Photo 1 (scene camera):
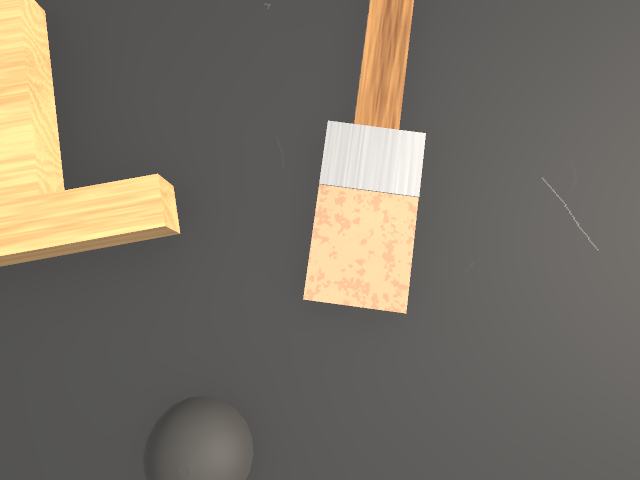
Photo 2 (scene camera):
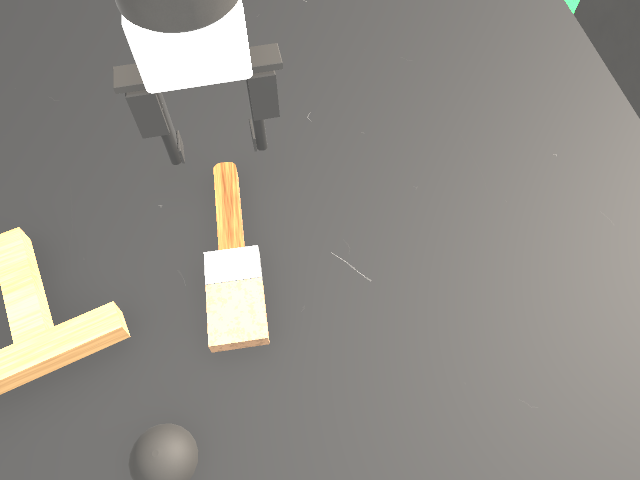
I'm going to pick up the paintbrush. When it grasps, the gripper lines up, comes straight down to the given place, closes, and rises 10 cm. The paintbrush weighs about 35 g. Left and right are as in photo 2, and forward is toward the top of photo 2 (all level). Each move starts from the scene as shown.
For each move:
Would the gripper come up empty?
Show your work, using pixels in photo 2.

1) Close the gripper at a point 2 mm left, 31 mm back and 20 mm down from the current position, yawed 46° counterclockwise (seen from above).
Open fingertips: [194, 219] and [236, 172]
Their height above the table: 9 mm
Way in: a finger hits the paintbrush at [227, 164].
Answer: Yes

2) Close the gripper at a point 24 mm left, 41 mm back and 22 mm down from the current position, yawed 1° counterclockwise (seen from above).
Open fingertips: [151, 213] and [221, 200]
Their height above the table: 8 mm
Way in: a finger hits the paintbrush at [222, 208].
Answer: Yes
